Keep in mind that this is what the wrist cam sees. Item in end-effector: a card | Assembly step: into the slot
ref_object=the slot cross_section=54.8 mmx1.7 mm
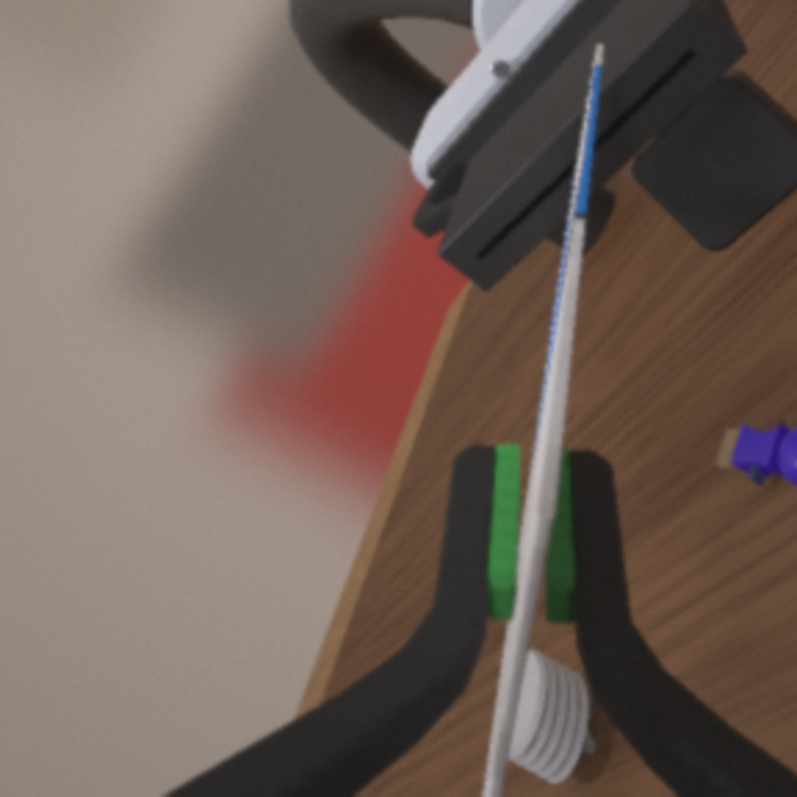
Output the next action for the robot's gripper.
Twist the card 34° clockwise, as seen from its tail end. Move the card 3 mm toward the viewer. Then push it straight in.
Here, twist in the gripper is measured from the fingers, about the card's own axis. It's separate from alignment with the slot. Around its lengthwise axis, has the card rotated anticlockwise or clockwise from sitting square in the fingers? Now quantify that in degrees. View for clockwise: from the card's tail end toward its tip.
6° clockwise
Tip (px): (575, 197)
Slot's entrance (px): (576, 163)
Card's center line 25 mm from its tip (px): (563, 283)
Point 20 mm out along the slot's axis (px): (571, 224)
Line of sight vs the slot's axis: 27°
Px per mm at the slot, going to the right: 5.8
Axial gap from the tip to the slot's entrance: 6 mm
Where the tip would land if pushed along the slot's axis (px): (576, 179)
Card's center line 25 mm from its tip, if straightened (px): (567, 286)
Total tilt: 2°
